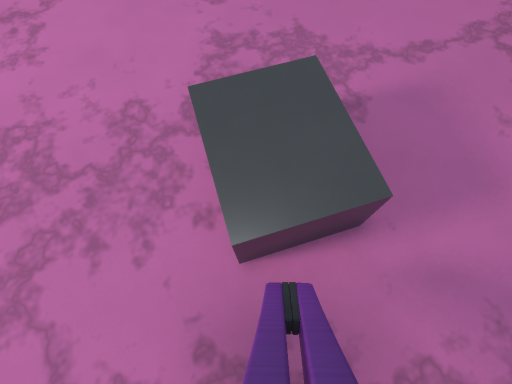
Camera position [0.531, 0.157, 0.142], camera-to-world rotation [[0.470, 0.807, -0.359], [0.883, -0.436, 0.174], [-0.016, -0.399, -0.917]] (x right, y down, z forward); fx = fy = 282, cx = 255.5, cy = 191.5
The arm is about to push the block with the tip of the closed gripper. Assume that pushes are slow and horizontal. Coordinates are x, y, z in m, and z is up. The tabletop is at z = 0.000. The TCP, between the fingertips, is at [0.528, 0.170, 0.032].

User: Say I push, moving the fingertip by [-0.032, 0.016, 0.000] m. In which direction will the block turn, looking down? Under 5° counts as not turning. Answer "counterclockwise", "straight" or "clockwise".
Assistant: straight
